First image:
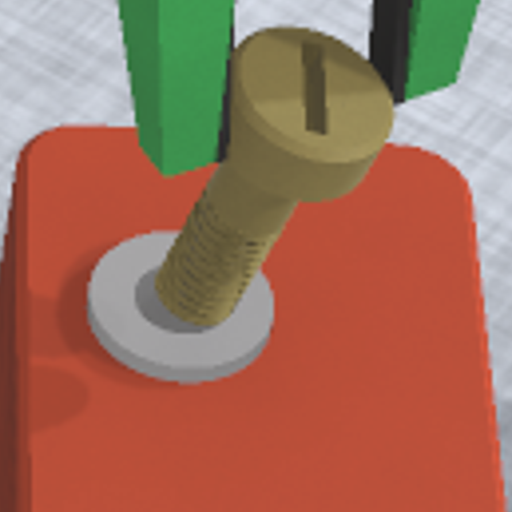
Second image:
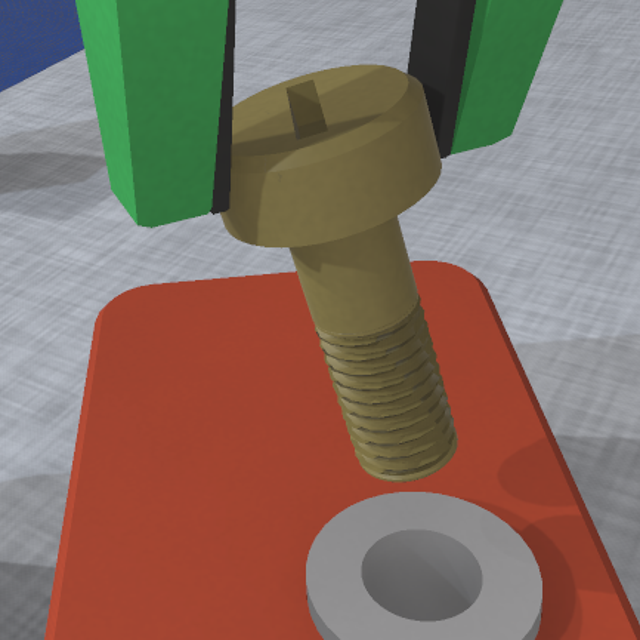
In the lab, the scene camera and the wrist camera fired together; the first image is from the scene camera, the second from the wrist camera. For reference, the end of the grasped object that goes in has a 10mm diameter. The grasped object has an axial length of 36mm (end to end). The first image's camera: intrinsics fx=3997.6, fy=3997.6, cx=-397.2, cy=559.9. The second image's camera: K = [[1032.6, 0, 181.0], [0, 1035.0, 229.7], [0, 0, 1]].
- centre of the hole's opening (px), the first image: [181, 298]
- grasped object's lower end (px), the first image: [194, 293]
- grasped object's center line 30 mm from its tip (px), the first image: [292, 125]
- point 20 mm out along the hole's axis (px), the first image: [206, 178]
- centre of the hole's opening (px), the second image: [421, 573]
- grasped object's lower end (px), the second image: [407, 449]
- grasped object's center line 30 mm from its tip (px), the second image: [325, 175]
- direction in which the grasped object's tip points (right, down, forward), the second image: [0.32, 0.86, 0.40]
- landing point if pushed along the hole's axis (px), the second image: [408, 516]
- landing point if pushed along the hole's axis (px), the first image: [183, 344]

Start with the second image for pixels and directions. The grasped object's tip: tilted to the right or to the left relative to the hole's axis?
right

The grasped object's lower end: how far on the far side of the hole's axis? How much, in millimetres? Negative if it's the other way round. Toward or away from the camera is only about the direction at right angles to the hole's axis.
7.2

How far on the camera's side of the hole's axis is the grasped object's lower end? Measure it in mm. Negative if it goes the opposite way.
-7.2

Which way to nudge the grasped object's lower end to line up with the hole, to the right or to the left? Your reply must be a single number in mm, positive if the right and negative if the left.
1.2

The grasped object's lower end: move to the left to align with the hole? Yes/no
no

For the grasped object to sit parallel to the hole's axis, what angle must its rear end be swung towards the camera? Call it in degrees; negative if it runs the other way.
1.2

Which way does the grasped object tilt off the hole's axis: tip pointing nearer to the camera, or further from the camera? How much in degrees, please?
nearer, 1.2 deg
